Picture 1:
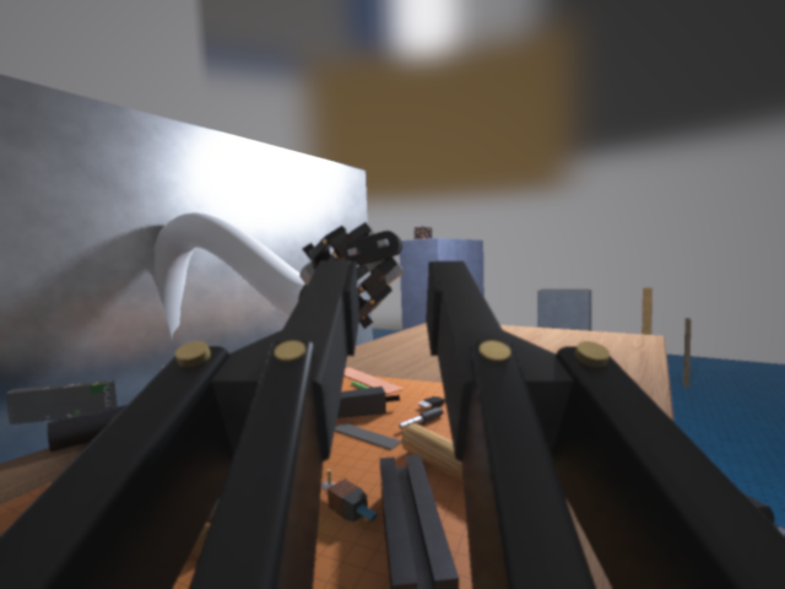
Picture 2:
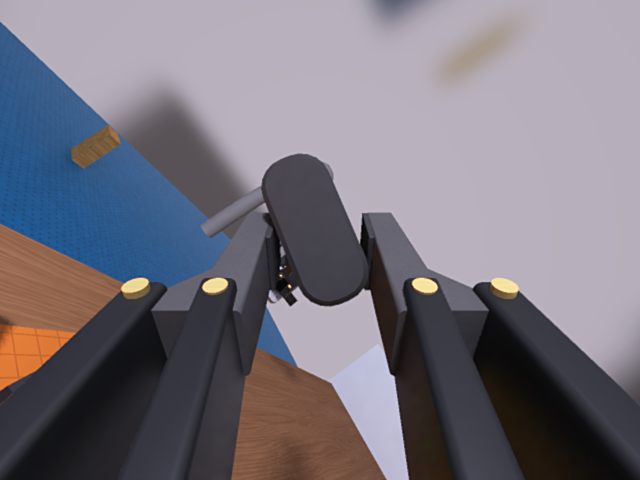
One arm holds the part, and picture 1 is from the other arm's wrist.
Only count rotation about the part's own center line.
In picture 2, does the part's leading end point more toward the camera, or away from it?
away
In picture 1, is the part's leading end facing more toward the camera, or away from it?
toward
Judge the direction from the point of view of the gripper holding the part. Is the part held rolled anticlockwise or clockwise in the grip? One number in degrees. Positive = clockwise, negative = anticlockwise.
-22
